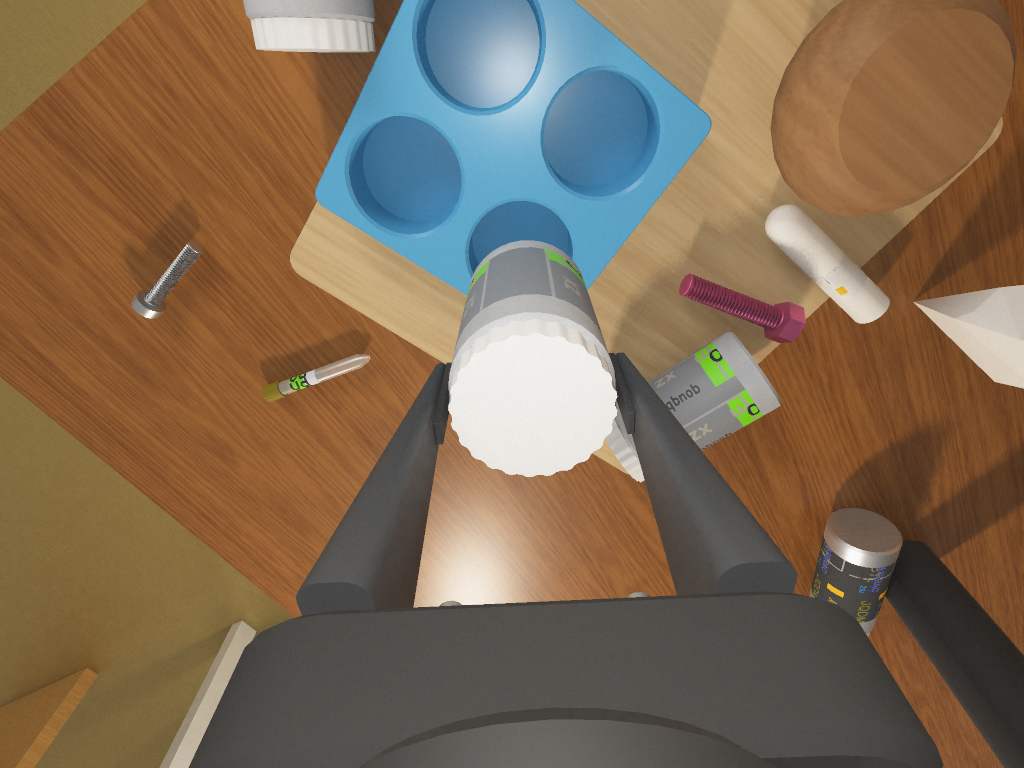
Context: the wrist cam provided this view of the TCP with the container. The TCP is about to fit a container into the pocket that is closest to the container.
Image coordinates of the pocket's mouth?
(520, 255)
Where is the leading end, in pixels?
(527, 297)
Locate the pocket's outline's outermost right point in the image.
(573, 252)
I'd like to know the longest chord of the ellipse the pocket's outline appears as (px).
105
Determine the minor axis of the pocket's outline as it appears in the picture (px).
102
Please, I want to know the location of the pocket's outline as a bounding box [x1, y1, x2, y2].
[468, 201, 573, 304]
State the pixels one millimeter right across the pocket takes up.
1.6
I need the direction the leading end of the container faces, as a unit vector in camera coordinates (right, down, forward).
[0.00, -0.49, 0.87]
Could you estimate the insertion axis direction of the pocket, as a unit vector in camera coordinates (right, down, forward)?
[0.00, -0.50, 0.87]
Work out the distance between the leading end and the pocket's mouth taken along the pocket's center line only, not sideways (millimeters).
55
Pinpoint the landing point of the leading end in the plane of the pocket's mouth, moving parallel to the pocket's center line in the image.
(525, 265)
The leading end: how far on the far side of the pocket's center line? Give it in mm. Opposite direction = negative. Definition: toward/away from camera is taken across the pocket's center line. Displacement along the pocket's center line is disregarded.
6
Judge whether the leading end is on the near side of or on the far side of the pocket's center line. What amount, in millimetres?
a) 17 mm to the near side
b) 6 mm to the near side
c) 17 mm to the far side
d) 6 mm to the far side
d
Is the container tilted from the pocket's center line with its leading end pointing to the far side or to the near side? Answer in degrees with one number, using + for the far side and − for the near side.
1
